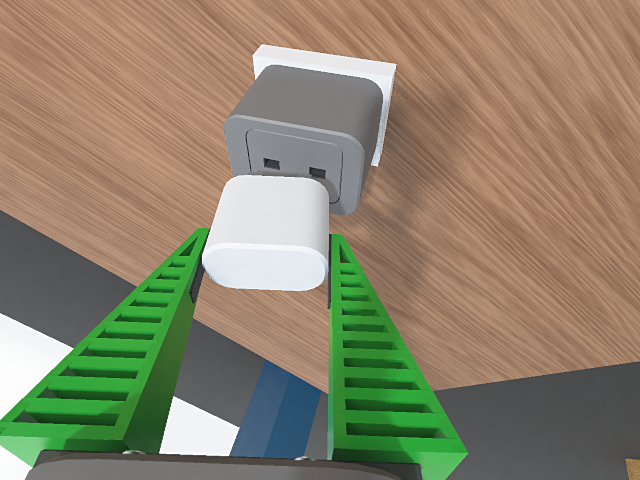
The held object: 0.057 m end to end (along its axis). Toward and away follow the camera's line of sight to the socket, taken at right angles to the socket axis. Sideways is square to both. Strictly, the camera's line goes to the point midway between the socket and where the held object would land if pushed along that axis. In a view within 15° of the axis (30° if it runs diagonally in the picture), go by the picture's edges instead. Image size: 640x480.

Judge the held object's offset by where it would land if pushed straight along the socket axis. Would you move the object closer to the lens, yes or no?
Yes

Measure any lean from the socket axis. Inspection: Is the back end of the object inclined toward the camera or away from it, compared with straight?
The back end is inclined 11° toward the camera.

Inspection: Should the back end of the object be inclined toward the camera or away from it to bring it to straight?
The back end should be inclined 11° away from the camera.

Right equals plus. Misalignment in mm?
-4.2 mm

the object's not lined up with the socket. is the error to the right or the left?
to the left

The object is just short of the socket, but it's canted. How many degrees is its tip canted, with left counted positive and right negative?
+11°
